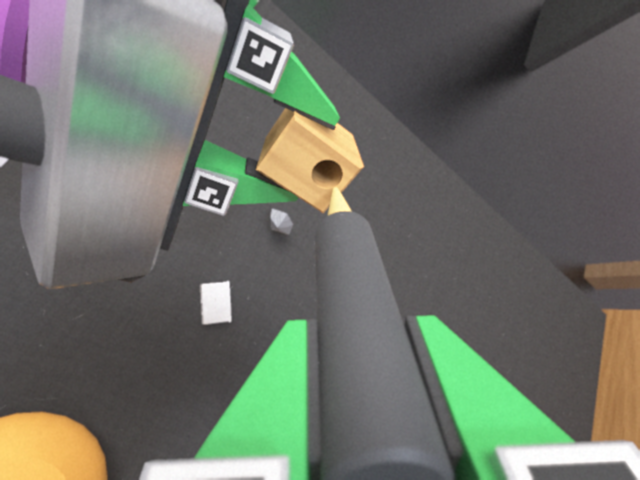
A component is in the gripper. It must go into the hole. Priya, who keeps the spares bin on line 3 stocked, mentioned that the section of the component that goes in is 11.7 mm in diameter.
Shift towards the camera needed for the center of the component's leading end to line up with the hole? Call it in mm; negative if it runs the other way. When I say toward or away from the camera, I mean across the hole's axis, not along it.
7.0
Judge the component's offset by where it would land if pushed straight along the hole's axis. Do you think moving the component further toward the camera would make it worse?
No
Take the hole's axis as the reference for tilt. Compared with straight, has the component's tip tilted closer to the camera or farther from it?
Farther from the camera.
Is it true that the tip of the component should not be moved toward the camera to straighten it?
No
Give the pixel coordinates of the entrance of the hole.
(327, 174)
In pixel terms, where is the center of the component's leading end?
(335, 190)
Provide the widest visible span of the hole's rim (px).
32
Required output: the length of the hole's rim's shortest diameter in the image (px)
29
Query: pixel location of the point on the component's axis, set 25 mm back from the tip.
(339, 216)
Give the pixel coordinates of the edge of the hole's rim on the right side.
(342, 172)
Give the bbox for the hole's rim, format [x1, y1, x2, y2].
[311, 159, 342, 188]
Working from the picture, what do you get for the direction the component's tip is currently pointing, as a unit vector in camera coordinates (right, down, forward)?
[-0.02, -0.48, 0.88]
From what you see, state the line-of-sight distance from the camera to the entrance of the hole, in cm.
14.1 cm
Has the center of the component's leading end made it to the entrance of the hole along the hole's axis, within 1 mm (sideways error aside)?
Yes
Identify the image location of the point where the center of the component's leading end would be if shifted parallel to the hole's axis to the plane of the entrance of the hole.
(335, 189)
